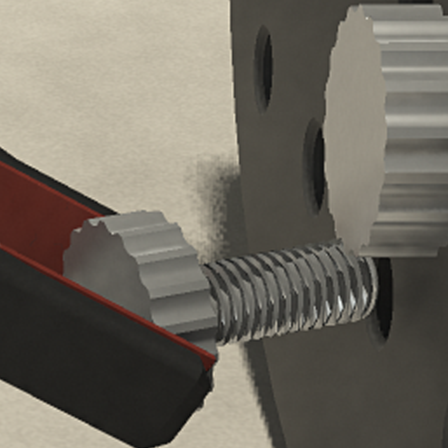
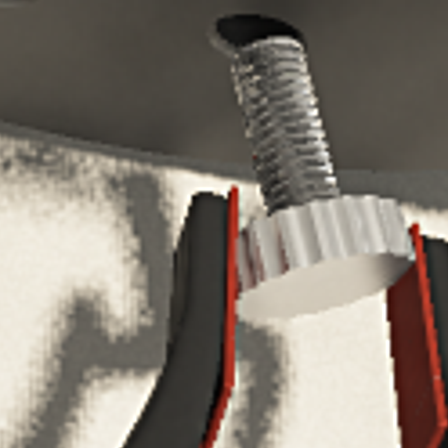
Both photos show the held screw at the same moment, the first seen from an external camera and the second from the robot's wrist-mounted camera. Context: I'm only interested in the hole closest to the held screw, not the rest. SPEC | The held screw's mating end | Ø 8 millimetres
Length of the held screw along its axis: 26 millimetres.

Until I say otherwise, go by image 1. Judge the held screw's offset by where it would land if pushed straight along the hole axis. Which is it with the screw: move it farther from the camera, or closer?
Move it farther from the camera, 1.7 mm.
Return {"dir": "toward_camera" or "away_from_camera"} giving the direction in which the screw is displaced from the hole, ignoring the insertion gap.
{"dir": "toward_camera"}
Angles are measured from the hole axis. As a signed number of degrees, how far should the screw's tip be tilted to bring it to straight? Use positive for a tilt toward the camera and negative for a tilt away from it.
+18°
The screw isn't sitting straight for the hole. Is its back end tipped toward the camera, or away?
Toward
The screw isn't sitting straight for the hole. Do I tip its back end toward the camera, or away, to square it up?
Away
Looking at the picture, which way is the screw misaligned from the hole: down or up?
Up
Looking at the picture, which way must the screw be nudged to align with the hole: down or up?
Down
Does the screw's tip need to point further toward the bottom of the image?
Yes
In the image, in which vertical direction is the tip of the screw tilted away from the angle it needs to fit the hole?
Up
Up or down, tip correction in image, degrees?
Down 9°
